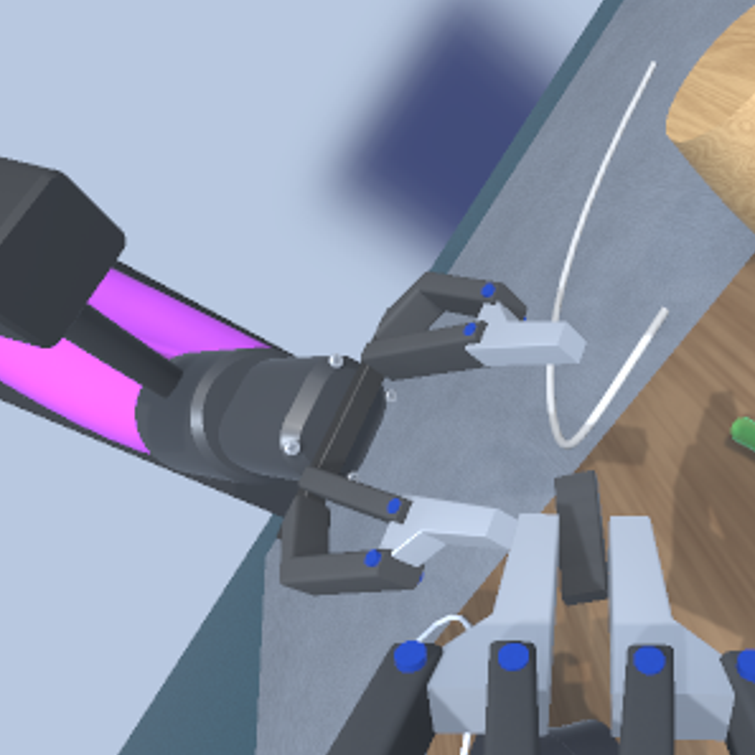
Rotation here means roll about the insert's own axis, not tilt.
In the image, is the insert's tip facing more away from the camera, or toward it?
Away
